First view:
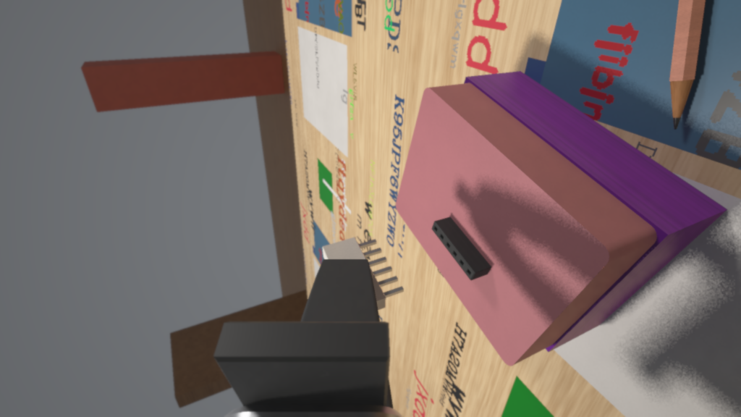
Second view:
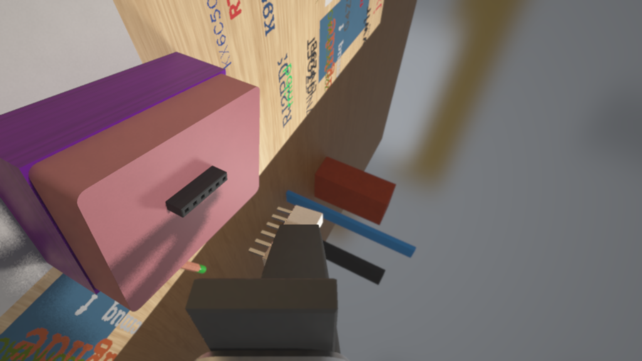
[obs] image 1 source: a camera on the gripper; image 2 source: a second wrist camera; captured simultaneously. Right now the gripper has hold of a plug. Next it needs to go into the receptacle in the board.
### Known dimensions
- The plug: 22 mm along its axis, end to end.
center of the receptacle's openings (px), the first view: [451, 249]
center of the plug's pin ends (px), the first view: [388, 263]
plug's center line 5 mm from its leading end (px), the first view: [376, 267]
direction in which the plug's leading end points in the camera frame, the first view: [0.93, -0.26, 0.28]
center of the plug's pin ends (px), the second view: [264, 228]
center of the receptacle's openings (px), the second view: [206, 193]
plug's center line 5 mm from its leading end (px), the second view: [274, 231]
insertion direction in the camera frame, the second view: [-0.89, -0.38, 0.25]
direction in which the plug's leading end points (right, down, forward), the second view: [-0.93, -0.26, 0.28]
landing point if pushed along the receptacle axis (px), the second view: [207, 200]
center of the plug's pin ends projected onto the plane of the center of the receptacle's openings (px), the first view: [454, 242]
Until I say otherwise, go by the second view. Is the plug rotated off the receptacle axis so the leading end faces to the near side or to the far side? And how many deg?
far side, 3 deg
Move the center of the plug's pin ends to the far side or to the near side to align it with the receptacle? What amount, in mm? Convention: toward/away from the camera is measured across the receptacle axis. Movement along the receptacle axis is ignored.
near side, 3.7 mm
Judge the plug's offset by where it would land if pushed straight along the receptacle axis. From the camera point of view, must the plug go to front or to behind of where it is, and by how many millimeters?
To front, 3.7 mm
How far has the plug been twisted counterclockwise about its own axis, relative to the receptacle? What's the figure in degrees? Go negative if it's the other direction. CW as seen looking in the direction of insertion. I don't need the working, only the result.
4
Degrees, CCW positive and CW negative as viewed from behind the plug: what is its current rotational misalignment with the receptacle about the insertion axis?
4°
